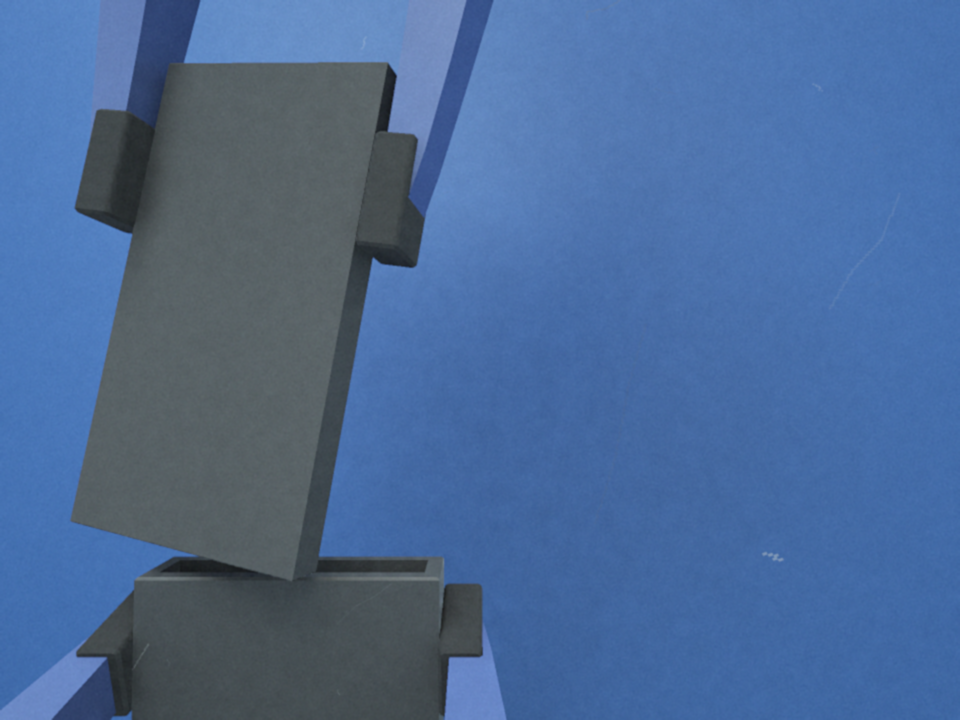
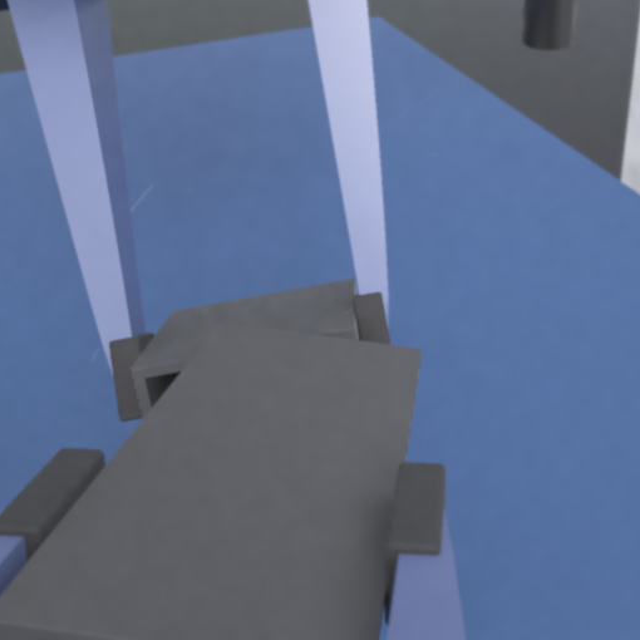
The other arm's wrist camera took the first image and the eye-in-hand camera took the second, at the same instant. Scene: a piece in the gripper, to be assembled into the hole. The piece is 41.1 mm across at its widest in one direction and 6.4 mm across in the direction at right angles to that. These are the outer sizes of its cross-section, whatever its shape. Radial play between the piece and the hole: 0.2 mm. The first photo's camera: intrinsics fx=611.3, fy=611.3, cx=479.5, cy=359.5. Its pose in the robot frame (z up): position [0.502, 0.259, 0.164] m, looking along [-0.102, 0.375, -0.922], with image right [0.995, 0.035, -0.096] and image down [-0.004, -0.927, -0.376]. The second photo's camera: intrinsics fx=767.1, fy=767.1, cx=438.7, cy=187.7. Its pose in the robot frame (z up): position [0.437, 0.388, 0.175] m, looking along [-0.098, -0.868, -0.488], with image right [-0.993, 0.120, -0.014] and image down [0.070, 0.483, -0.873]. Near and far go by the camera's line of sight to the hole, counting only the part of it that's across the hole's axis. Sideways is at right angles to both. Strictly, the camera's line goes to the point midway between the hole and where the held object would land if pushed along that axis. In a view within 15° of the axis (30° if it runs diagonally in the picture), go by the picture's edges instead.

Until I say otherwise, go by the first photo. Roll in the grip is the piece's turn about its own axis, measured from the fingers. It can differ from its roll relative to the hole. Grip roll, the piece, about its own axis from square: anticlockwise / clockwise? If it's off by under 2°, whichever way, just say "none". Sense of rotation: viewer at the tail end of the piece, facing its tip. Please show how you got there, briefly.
Across its tip, its midline runs from (87, 519) to (304, 577)
Square in the fingers, that would run from (76, 521) to (311, 573)
So it's rolled about 6° clockwise
Final answer: clockwise

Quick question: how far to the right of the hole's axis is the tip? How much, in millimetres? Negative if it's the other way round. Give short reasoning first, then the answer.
Tip at (189, 546), hole at (298, 566)
Gap along the axis ≈ 4.2 mm
Pushed straight in, it lands at (188, 573)
Its miss has a component of 109.9 px to the left
Scale that way ≈ 6.8 px/mm
Offset = 109.9 / 6.8 = 16.2 mm
Final answer: -16.2

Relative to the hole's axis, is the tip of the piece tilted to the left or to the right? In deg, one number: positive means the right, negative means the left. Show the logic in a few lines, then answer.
Tip at (189, 546)
50 mm back along its center line: (251, 235)
If it were straight, that would be at (194, 227)
The difference has a component of 57.0 px to the right
At about 6.78 px/mm, that's 57.0 / 6.78 = 8.4 mm
Its tail end leans asin(8.4 / 50) = 10° that way, so its tip points to the left
Final answer: -10

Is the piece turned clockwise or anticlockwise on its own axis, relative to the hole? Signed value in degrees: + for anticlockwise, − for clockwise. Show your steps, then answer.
Across its tip, its midline runs from (87, 519) to (304, 577)
Matched to the hole, that would run from (59, 524) to (319, 568)
So it's rolled about 16° clockwise
Final answer: -16
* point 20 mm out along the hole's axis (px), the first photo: (299, 441)
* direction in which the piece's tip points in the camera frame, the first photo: [-0.16, 0.98, -0.08]
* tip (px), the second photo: (320, 349)
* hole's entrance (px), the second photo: (249, 374)
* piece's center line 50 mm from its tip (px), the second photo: (250, 503)
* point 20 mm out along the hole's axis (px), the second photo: (234, 417)
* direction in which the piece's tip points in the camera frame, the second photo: [0.04, -0.23, 0.97]
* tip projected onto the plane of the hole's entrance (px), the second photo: (321, 342)

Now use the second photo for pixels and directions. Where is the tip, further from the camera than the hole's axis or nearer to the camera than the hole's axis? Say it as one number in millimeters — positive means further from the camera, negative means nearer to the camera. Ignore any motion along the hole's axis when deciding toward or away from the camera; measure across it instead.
-9.9

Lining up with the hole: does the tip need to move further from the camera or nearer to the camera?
further
